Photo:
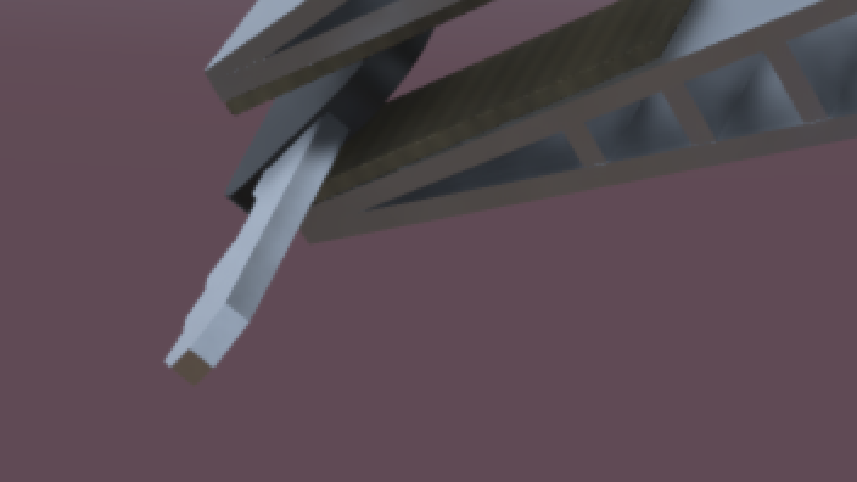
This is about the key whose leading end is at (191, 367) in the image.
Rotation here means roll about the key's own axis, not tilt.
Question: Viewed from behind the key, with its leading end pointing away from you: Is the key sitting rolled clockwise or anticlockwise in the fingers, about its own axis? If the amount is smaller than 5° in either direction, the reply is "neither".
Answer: clockwise
